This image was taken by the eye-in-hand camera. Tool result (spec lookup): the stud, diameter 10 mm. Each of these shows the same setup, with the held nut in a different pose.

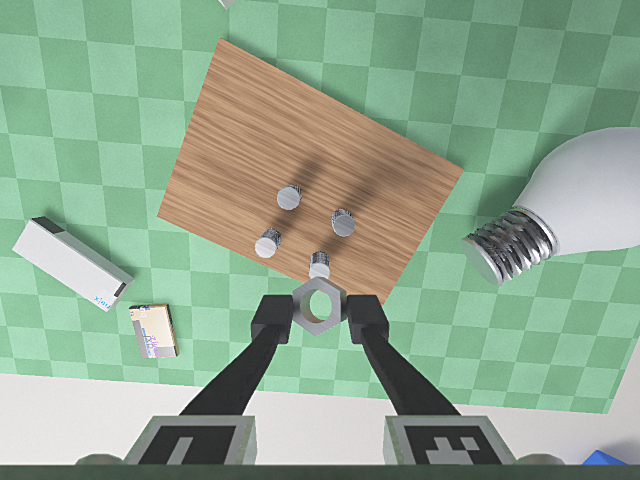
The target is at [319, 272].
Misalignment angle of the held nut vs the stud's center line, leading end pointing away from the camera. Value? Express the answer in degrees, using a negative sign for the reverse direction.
24

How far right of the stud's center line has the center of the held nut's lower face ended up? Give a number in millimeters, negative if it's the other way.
1.6

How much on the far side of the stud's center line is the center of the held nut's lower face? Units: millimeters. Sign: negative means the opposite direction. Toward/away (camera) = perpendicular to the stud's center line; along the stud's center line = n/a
-0.8

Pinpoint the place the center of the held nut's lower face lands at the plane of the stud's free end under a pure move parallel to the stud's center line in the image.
[323, 271]

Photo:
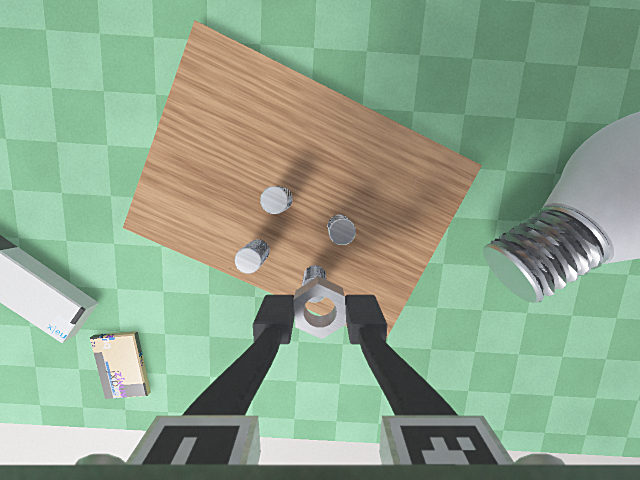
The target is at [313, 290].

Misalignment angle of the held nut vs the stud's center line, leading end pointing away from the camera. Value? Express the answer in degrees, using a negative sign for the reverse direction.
0

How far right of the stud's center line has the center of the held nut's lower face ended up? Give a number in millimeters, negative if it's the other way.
2.3

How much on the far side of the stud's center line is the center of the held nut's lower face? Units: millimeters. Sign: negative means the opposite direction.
0.8

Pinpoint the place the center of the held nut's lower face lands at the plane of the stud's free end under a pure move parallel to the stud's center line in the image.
[320, 292]

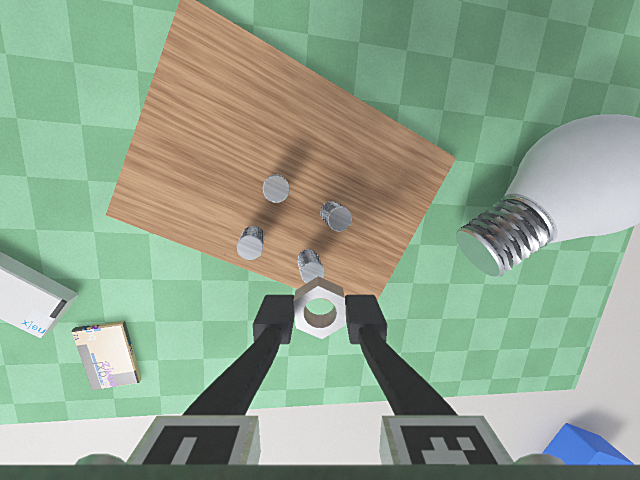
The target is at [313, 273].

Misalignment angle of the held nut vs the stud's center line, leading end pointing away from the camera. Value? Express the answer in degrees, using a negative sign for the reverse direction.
3

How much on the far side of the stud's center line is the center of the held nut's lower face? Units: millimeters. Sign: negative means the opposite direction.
2.9

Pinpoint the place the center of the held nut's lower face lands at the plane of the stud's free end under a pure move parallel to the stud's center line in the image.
[313, 280]

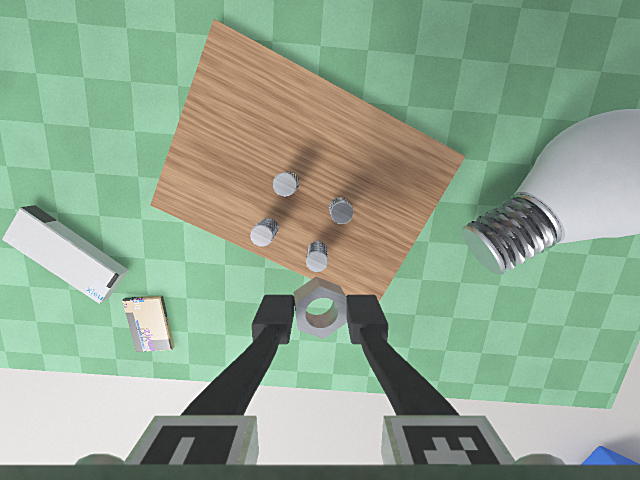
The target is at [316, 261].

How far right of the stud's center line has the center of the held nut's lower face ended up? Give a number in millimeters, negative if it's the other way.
0.7

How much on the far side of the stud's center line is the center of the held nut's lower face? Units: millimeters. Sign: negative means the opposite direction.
4.0

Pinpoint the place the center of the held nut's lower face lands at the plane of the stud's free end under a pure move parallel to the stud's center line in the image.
[318, 270]

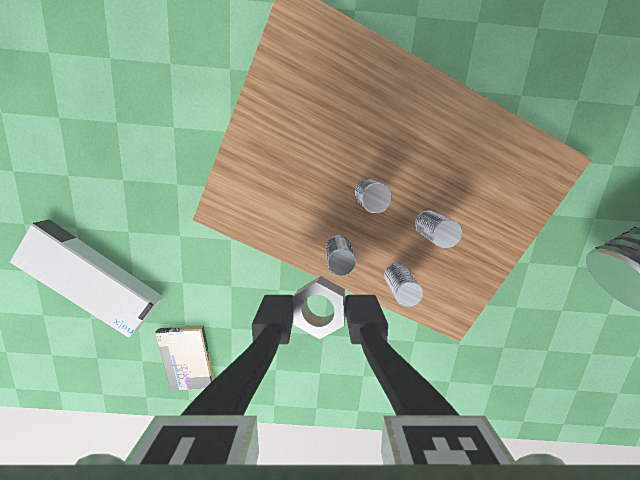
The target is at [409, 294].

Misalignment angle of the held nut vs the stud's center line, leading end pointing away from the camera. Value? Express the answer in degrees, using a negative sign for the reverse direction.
11

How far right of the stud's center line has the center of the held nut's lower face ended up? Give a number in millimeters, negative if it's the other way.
-29.4

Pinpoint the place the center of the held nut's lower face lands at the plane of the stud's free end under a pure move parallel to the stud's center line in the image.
[322, 299]

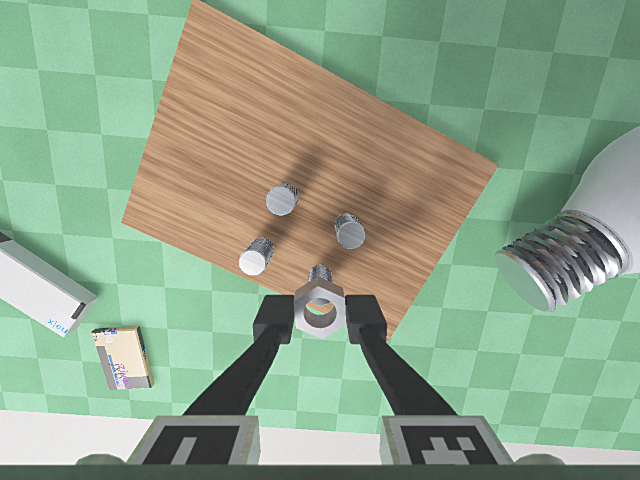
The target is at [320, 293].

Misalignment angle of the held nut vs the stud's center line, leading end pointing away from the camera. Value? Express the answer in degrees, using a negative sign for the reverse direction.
0

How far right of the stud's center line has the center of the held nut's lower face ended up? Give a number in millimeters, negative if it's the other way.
-0.1

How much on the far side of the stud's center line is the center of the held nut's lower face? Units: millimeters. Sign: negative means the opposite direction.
0.0

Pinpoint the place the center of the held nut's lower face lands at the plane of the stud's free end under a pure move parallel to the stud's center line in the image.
[320, 293]

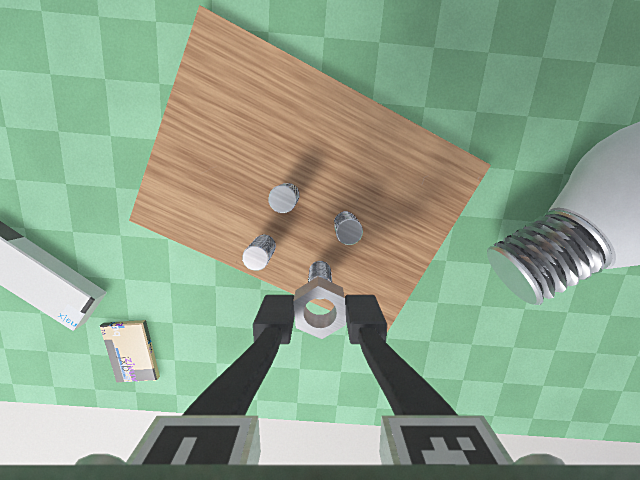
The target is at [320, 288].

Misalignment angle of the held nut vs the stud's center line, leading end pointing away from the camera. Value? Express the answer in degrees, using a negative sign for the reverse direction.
0

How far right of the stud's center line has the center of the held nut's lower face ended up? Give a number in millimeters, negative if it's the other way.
0.0

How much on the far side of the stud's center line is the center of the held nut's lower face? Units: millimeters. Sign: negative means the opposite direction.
0.0

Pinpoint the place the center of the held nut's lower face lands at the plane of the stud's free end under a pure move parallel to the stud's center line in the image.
[320, 288]
